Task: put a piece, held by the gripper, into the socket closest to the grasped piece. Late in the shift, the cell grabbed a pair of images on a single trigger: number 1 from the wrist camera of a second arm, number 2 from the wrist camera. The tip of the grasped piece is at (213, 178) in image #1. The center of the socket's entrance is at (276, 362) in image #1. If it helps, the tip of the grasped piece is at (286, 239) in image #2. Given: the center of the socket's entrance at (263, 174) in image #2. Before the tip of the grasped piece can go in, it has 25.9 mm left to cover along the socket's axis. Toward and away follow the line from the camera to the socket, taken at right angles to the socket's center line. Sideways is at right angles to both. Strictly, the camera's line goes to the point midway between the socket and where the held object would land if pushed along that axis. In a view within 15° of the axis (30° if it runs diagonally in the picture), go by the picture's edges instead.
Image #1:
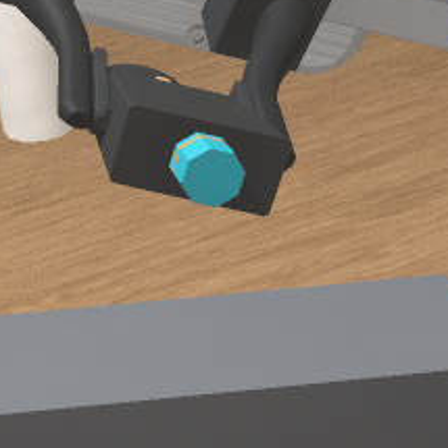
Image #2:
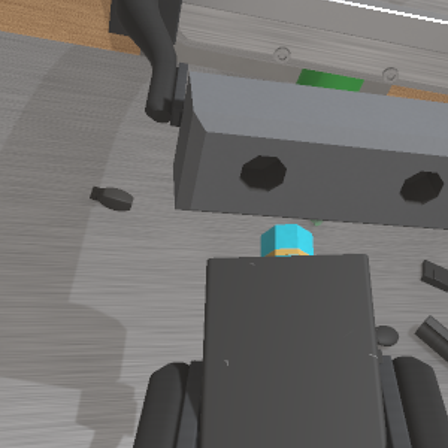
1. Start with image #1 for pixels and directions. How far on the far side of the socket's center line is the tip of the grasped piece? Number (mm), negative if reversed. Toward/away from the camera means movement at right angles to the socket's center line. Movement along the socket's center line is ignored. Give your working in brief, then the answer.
Image #1: tip at (213, 178), socket at (276, 362)
Image #2: tip at (286, 239), socket at (263, 174)
Let g be the gap along the axis, d the offset away from image #1's camera, and s the offset to the right in image #1
s ≈ 6.0 mm
In image #1 it looks 22.3 mm out along the axis: 0.69 g - 0.72 d + 0.03 s = 22.3
In image #2 it looks 10.2 mm out along the axis: 0.64 g + 0.44 d - 0.63 s = 10.2
Solving: g = 25.9 mm, d = -5.9 mm
Answer: -5.9
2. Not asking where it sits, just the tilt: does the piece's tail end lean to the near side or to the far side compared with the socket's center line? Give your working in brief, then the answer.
Tip at (213, 178)
50 mm back along its center line: (144, 90)
If it were straight, that would be at (114, 50)
The difference has a component of 47.6 px to the far side
At about 5.23 px/mm, that's 47.6 / 5.23 = 9.1 mm
Its tail end leans asin(9.1 / 50) = 10° that way, so its tip points to the near side
Answer: Far side
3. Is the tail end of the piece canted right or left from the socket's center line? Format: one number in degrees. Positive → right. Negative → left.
0
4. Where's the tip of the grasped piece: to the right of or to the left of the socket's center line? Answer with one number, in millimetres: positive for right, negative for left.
6.0
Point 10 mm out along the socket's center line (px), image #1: (240, 307)
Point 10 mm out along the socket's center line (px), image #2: (270, 210)
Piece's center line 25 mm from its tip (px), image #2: (291, 401)
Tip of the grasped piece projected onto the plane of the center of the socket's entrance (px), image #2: (262, 137)
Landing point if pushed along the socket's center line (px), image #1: (302, 293)
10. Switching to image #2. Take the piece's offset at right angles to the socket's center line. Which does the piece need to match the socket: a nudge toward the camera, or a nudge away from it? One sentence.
It needs a nudge away from the camera.
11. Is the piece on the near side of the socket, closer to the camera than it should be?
Yes
